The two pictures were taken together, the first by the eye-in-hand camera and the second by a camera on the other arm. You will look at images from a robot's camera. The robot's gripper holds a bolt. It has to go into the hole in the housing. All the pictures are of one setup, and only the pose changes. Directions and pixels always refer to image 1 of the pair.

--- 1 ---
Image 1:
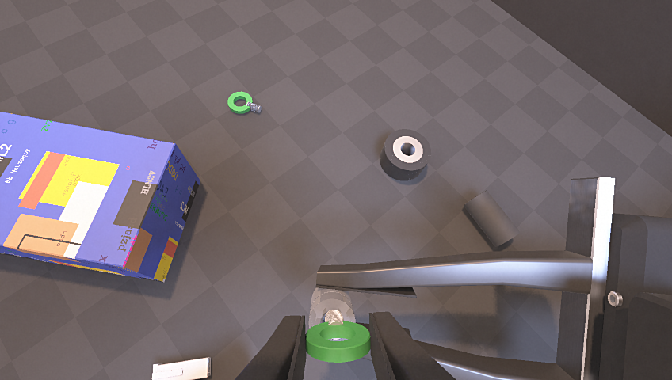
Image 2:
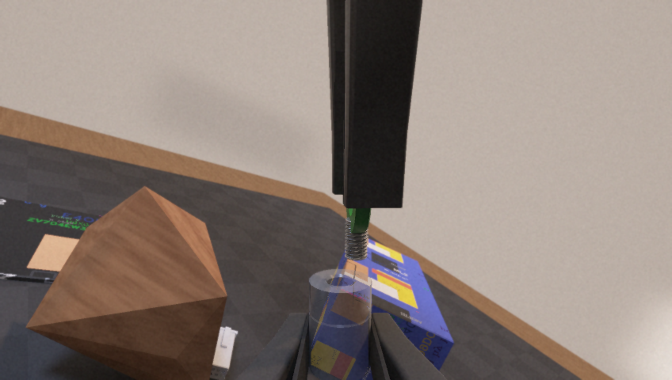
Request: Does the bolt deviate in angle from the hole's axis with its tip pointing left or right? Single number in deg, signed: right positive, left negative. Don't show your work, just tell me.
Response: -3
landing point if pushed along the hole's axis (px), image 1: (333, 311)
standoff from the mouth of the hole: 6 mm

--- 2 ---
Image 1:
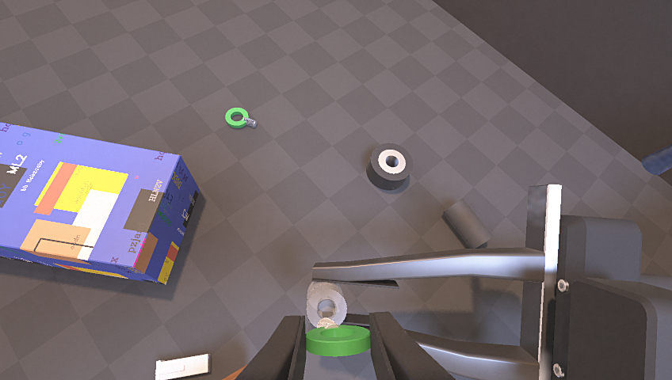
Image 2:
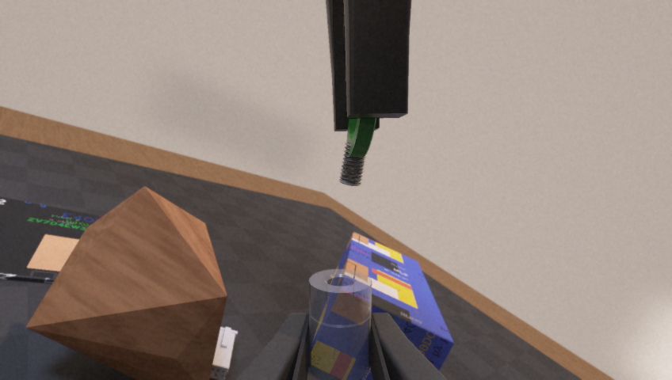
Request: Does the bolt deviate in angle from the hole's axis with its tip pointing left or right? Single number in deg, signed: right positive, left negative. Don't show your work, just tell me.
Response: -12
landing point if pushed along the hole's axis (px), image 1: (322, 303)
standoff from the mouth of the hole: 25 mm

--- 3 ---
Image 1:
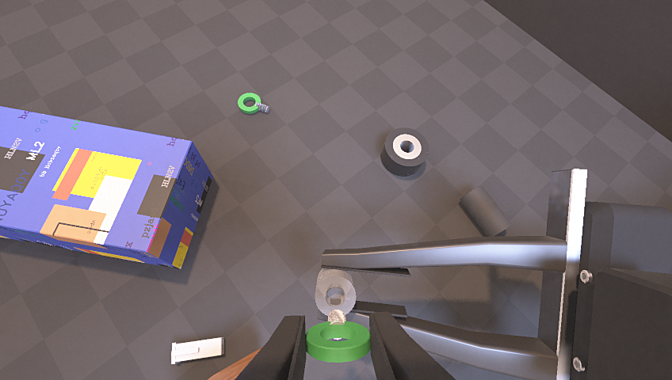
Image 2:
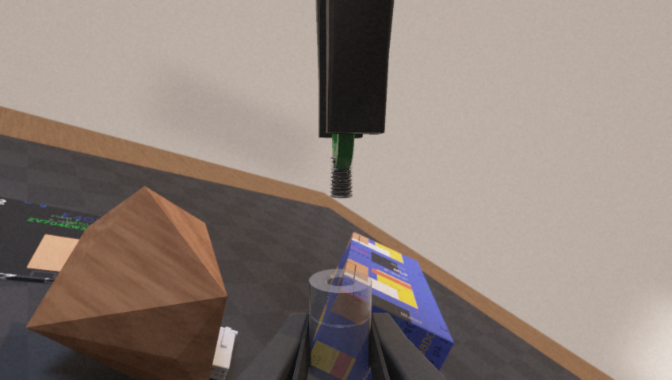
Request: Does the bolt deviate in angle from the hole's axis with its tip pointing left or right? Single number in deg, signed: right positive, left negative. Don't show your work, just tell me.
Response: 0
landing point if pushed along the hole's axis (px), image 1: (335, 296)
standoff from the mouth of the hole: 22 mm

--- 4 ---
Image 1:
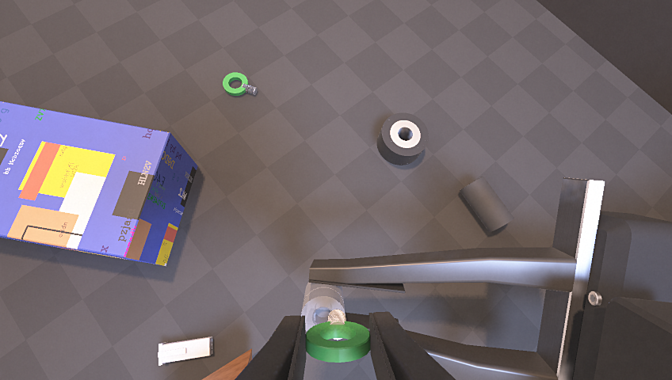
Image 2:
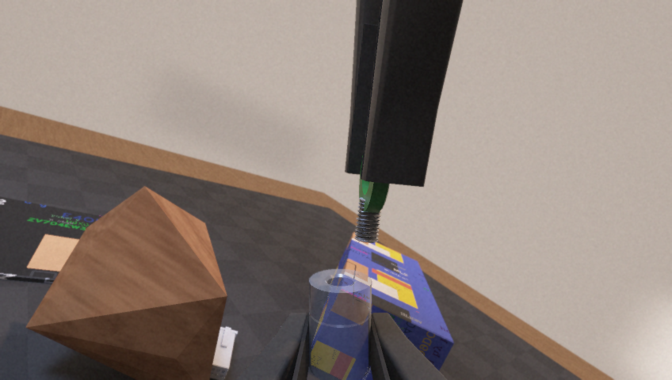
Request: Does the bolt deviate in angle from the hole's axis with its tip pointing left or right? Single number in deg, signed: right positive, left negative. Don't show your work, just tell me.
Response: 0
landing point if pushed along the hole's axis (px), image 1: (335, 302)
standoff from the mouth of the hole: 12 mm

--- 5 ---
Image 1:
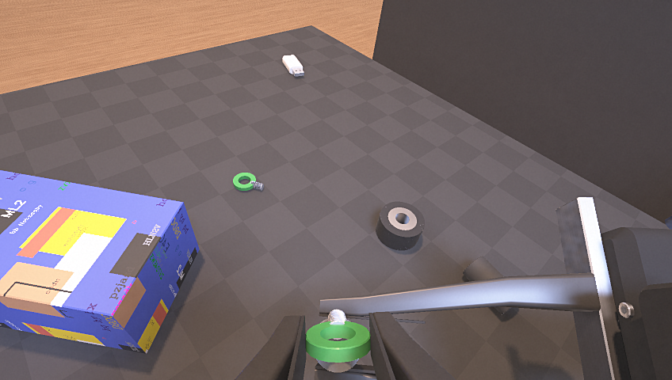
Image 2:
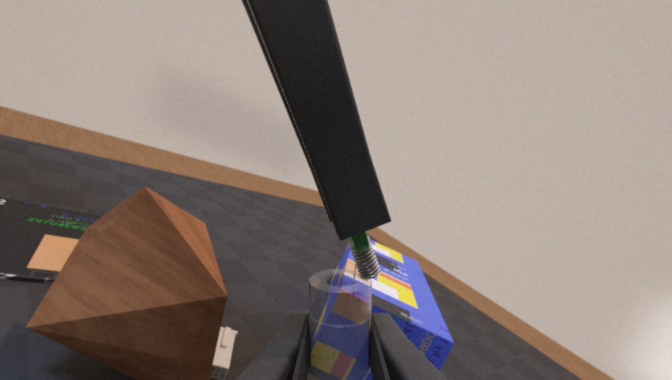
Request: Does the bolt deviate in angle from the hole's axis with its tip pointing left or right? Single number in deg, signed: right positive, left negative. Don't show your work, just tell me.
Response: 2
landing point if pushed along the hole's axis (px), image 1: (336, 317)
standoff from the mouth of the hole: 1 mm

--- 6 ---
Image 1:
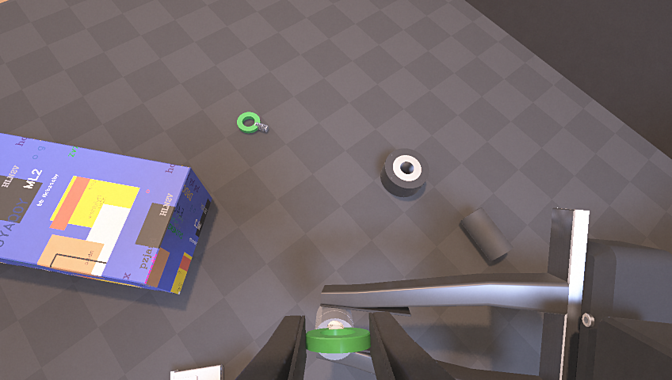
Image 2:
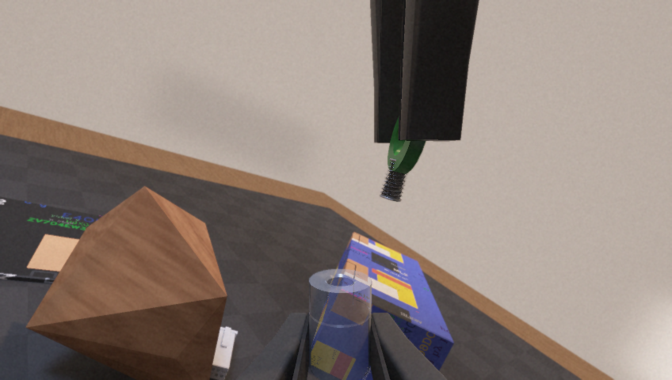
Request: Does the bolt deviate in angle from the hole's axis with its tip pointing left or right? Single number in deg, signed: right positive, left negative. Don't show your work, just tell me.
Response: -2
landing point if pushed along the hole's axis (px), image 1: (334, 307)
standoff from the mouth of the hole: 21 mm
